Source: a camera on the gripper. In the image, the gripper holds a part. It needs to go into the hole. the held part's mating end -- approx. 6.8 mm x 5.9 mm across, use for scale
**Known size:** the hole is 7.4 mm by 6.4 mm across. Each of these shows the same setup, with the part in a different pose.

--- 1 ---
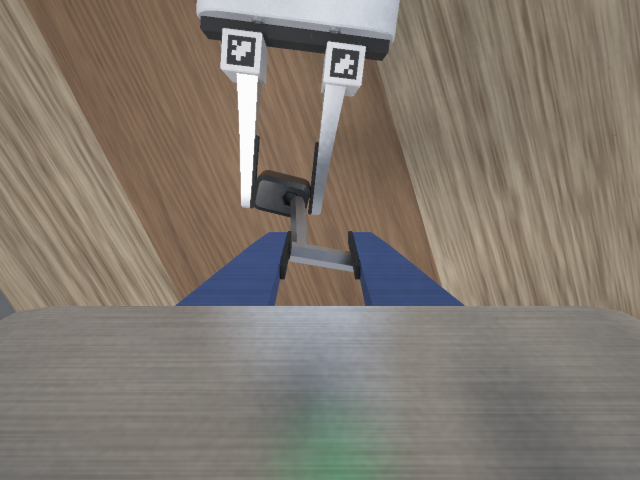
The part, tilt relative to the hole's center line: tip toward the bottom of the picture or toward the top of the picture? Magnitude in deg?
up, 4°

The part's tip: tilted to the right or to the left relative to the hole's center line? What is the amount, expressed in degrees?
left, 4°

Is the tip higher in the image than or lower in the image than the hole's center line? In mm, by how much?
lower, 0.6 mm
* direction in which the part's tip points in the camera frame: [-0.07, -0.39, 0.92]

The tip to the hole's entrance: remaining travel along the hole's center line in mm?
Hard to tell when looking along the axis: about 0 to 16 mm. A side view would help.

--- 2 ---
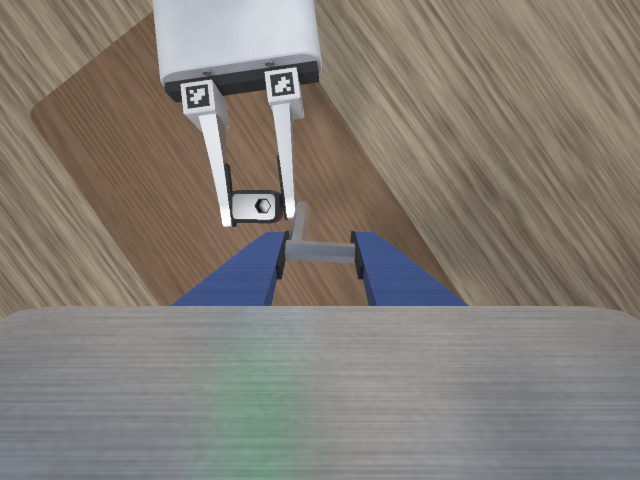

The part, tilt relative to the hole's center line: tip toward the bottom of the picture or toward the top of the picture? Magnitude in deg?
up, 15°

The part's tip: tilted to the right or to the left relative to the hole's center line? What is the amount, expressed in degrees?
left, 2°

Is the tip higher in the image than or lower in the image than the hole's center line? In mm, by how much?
lower, 0.6 mm
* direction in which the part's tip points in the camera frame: [0.00, -0.34, 0.94]

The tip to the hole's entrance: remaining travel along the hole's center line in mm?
Hard to tell when looking along the axis: about 12 to 34 mm. A side view would help.

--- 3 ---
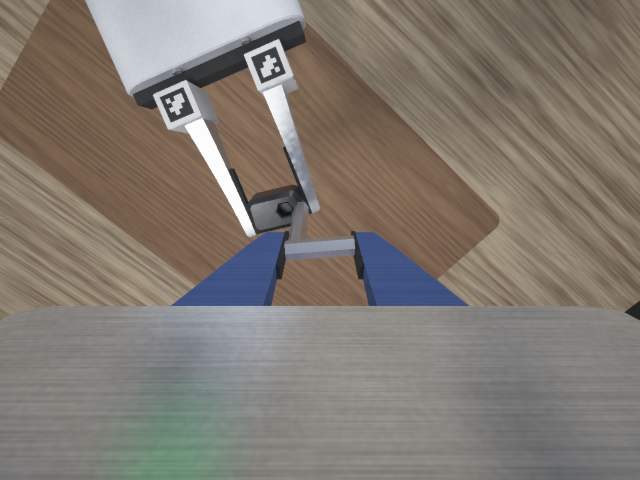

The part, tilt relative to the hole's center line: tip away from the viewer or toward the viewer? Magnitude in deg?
away, 1°

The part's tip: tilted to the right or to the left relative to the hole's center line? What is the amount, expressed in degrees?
0°

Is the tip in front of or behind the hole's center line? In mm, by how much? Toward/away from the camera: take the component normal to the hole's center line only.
in front, 3.9 mm
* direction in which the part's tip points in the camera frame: [-0.01, -0.33, 0.94]
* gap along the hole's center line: 2.3 mm

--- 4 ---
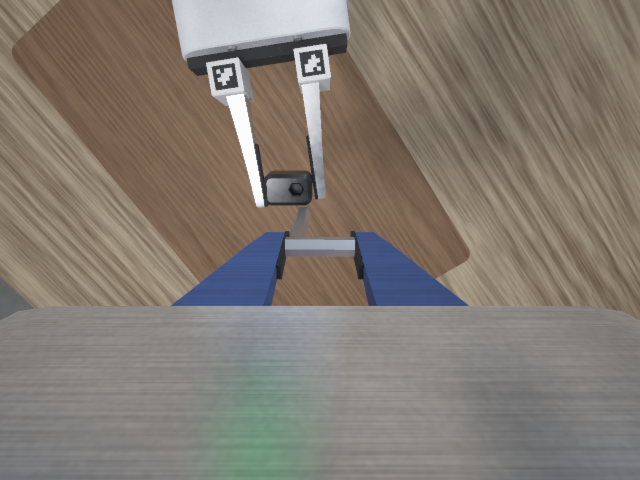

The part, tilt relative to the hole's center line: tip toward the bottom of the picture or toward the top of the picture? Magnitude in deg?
down, 2°

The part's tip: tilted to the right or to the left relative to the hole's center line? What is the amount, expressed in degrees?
0°

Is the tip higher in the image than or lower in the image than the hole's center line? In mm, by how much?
lower, 5.6 mm
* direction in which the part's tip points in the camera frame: [0.01, -0.27, 0.96]

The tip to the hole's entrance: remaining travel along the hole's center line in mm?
Hard to tell when looking along the axis: about 23 to 46 mm. A side view would help.

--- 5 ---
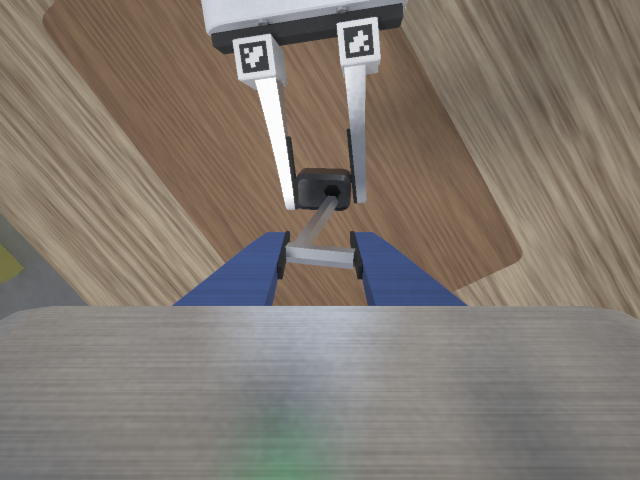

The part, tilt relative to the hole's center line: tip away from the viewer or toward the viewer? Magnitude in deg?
toward, 4°

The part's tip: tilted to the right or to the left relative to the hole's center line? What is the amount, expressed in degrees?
right, 7°

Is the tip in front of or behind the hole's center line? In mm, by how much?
behind, 3.8 mm
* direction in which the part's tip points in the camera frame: [0.24, -0.40, 0.89]
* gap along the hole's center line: 0.6 mm

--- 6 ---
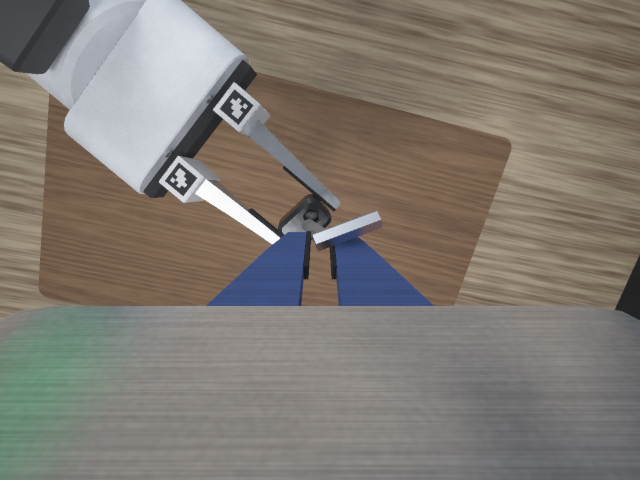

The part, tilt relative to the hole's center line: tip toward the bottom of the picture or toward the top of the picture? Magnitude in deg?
down, 7°

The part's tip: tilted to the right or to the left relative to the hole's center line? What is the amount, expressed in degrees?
left, 4°

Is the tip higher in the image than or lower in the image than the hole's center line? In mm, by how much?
lower, 1.3 mm
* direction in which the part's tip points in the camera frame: [-0.12, -0.12, 0.99]

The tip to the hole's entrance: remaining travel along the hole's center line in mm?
Hard to tell when looking along the axis: about 6 to 27 mm. A side view would help.
